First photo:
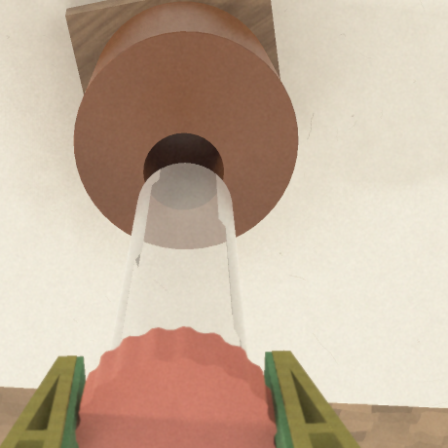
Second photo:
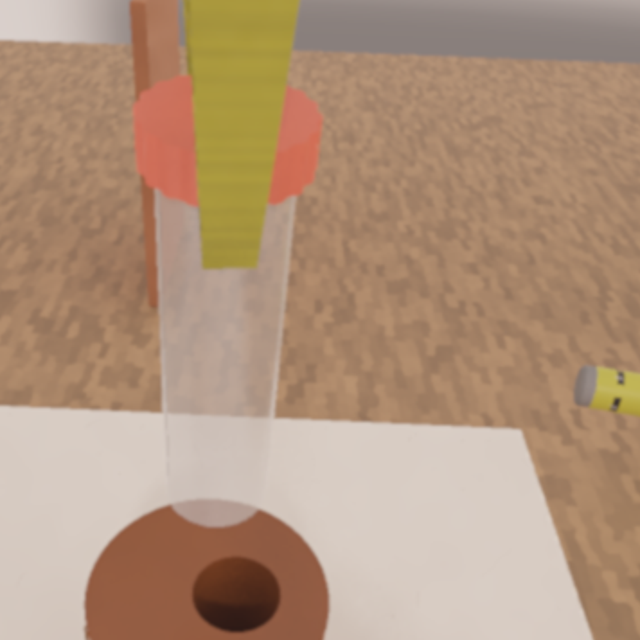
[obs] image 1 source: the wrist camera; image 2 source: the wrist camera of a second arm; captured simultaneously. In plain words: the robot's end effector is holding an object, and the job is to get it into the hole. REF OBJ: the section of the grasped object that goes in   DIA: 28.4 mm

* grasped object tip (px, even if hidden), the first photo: (184, 207)
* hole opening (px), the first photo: (183, 172)
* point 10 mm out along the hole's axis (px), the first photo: (184, 181)
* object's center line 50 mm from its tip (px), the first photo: (181, 283)
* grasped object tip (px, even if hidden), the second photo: (216, 488)
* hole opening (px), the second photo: (236, 593)
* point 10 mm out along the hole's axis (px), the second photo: (237, 575)
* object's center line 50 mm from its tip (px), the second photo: (220, 356)
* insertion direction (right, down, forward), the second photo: [-0.05, 0.73, 0.68]
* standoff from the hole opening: 53.5 mm
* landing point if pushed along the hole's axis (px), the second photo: (213, 595)
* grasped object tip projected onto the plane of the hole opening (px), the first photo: (182, 152)
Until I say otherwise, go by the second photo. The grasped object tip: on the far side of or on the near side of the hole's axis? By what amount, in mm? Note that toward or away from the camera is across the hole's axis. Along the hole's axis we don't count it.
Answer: near side, 1.0 mm
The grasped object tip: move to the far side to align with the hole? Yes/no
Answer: yes
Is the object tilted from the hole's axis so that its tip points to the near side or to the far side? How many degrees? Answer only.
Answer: far side, 2°
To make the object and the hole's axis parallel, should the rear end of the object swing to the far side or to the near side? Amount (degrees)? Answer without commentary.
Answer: far side, 2°
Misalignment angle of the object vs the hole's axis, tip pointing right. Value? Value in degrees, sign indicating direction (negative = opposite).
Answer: 0
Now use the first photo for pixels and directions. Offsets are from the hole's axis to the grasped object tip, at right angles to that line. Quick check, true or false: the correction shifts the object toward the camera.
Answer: False
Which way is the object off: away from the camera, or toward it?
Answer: toward
